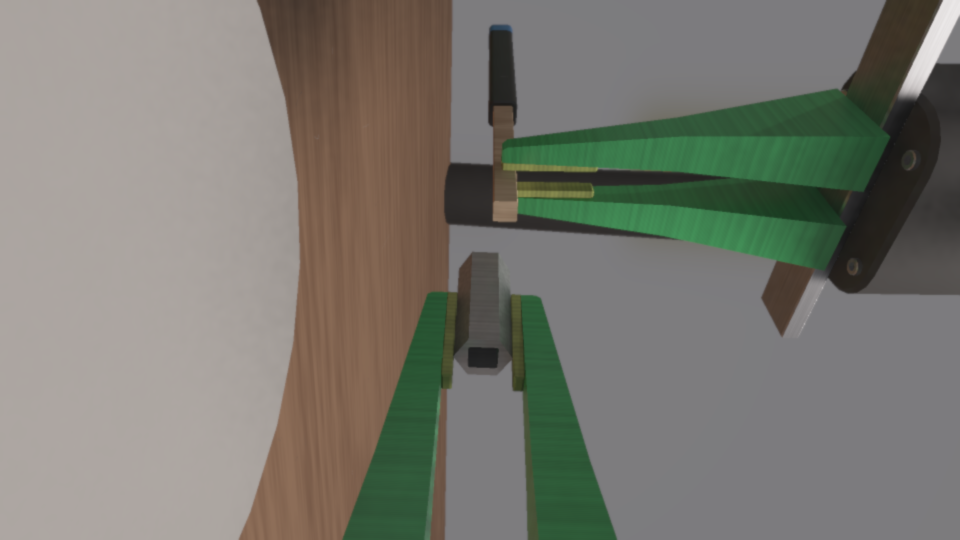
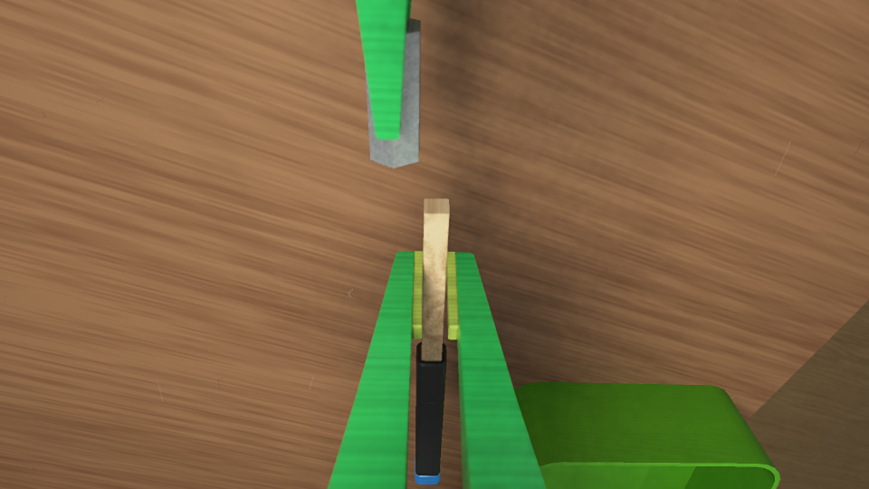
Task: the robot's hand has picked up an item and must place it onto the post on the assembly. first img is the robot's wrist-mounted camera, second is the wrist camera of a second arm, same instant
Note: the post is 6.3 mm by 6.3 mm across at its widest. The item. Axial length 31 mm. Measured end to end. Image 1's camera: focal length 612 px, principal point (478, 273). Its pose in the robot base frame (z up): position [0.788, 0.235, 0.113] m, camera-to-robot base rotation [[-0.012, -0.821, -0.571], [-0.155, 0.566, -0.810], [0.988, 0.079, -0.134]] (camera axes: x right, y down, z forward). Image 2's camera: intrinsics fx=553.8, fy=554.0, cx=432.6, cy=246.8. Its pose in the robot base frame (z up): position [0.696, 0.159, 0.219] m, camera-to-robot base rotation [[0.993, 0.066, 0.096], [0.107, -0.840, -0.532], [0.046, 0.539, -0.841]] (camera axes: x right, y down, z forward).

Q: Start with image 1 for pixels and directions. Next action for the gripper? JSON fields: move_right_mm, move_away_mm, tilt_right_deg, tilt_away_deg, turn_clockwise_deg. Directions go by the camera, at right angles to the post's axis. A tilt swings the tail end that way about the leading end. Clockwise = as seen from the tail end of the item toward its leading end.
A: {"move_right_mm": 5.6, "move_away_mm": -10.1, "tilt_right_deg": 0, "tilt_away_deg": 0, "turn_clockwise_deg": -1}

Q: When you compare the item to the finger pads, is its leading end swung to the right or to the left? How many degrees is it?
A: 0.0°
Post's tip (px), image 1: (505, 211)
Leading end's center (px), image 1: (484, 268)
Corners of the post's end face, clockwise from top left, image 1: (493, 201), (518, 201), (516, 221), (492, 221)
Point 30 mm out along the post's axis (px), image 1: (507, 286)
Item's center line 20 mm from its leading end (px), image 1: (483, 322)
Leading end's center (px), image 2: (395, 154)
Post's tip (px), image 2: (436, 206)
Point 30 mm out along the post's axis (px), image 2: (440, 93)
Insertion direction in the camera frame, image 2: [-0.02, 0.76, 0.65]
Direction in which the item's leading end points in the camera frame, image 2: [-0.02, 0.76, 0.65]
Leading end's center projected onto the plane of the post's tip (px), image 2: (396, 193)
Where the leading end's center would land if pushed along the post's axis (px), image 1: (484, 242)
